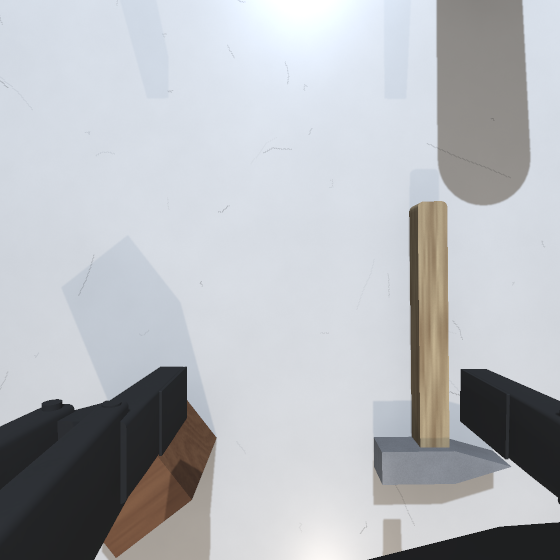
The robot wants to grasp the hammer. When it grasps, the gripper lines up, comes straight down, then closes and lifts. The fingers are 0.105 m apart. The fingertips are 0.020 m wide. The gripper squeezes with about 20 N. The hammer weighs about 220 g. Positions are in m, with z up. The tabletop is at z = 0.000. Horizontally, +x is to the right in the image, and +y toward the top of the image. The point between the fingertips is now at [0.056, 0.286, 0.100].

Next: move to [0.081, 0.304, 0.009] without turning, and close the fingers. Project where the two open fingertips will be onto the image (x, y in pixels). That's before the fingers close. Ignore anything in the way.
[263, 317] and [428, 318]

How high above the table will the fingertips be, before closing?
0.009 m

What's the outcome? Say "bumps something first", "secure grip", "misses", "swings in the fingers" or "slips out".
bumps something first
